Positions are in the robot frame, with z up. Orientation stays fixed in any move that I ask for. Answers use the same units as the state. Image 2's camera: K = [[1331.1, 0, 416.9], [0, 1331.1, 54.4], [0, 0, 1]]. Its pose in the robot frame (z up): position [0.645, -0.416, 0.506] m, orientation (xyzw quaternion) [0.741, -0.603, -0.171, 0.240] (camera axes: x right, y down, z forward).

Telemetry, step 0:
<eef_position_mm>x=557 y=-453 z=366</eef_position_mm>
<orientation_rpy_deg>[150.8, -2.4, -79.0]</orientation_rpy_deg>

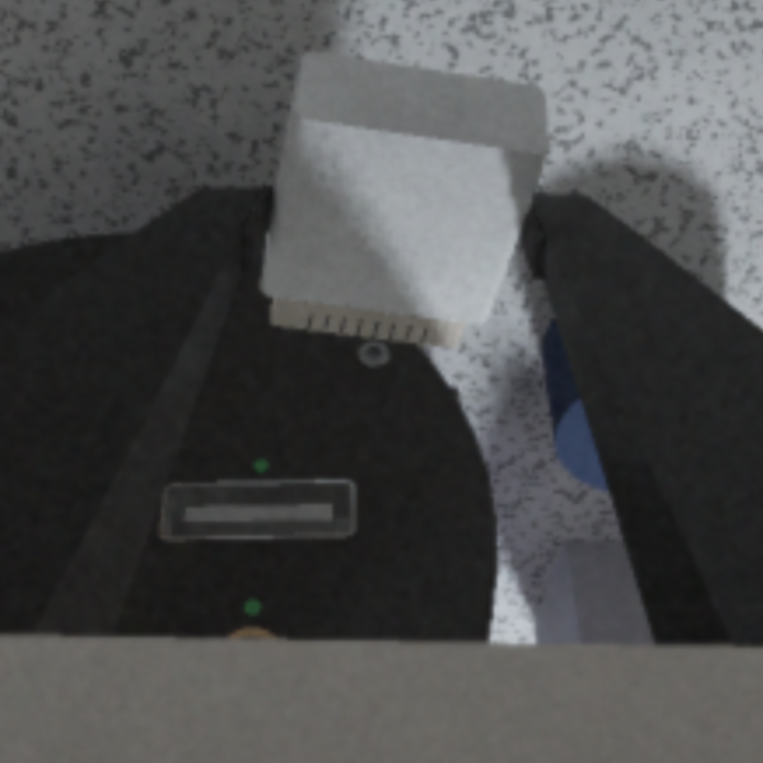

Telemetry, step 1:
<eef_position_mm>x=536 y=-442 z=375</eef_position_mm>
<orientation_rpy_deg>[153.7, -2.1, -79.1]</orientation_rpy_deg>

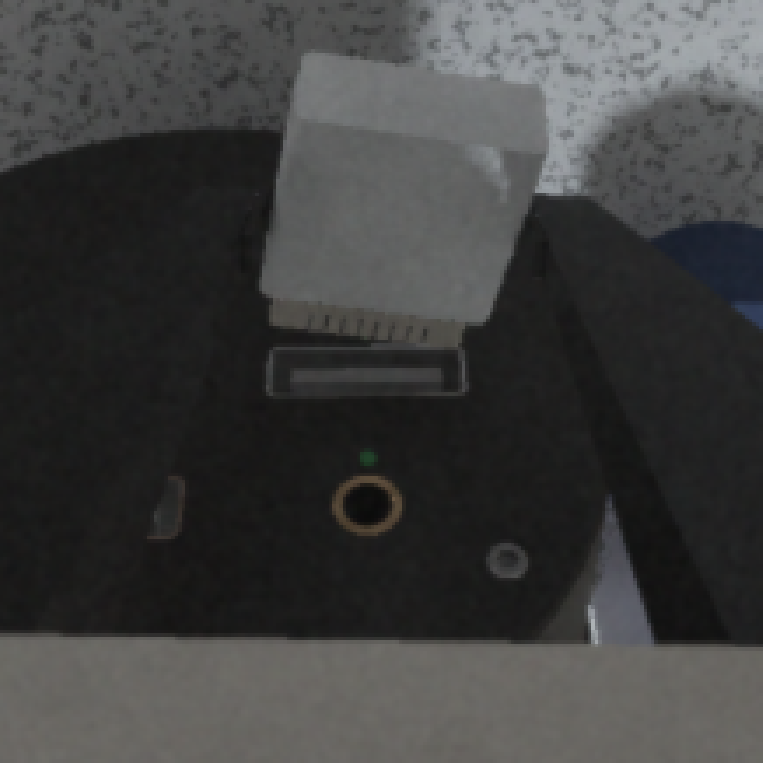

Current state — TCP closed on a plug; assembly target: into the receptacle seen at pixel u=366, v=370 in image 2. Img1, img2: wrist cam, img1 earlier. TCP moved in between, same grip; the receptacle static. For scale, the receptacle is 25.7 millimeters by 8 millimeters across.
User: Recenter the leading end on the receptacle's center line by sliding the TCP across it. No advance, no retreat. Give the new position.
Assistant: x=536 y=-442 z=379
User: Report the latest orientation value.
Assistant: [153.7, -2.1, -79.1]
